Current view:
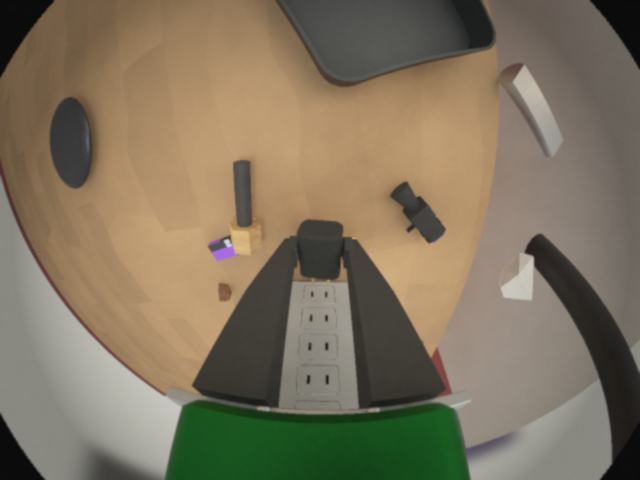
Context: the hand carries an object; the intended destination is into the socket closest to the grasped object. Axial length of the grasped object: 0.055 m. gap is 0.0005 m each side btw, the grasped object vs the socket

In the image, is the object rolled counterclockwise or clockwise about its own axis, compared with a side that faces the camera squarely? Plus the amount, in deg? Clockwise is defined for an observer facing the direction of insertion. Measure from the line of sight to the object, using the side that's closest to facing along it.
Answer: 10° clockwise

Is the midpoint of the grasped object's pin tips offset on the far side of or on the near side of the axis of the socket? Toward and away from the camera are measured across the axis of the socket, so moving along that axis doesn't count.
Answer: near side

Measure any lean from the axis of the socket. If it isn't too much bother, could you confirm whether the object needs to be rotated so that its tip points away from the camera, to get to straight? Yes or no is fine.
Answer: No

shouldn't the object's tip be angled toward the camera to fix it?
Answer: yes

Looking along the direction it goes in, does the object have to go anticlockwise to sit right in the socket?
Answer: Yes

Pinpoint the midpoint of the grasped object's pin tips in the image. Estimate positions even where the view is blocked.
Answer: (321, 283)

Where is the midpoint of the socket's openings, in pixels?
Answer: (319, 294)

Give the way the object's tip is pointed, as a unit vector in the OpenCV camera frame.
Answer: [0.00, 0.80, 0.60]

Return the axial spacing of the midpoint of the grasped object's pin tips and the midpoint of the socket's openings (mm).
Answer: 20.2

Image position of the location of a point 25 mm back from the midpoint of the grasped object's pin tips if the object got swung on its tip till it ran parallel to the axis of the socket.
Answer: (321, 259)

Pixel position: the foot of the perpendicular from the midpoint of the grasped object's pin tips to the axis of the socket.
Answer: (319, 278)

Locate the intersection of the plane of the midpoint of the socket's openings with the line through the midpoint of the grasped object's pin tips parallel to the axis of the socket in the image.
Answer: (320, 299)

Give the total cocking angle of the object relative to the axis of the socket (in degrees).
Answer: 3
